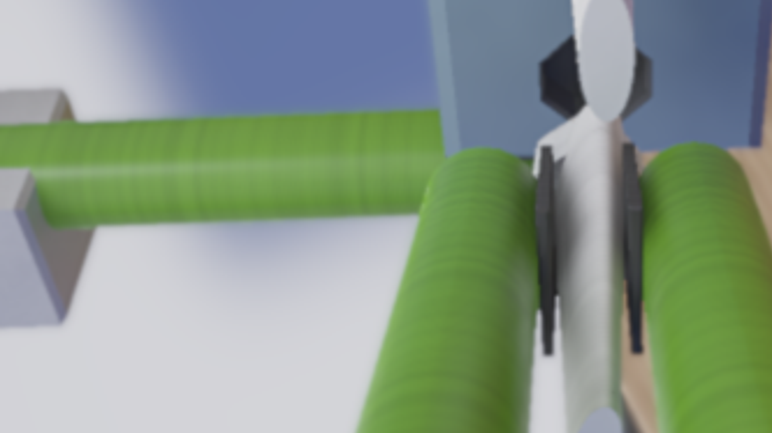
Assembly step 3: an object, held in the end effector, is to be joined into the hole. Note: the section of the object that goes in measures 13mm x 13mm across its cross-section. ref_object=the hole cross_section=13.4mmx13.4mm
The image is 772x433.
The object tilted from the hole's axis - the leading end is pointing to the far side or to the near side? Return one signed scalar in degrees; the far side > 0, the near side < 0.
5
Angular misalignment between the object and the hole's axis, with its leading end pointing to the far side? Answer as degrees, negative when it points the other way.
5
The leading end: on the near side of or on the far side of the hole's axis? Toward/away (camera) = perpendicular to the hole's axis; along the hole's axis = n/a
Far side
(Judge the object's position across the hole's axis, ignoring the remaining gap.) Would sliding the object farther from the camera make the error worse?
Yes
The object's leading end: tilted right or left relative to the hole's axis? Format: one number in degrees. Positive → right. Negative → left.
1
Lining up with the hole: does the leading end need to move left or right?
Right
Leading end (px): (587, 154)
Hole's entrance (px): (595, 80)
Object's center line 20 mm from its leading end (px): (589, 256)
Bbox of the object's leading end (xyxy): [543, 117, 631, 189]
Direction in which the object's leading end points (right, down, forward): [-0.02, -0.62, 0.78]
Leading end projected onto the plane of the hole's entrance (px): (584, 96)
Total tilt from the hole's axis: 5°
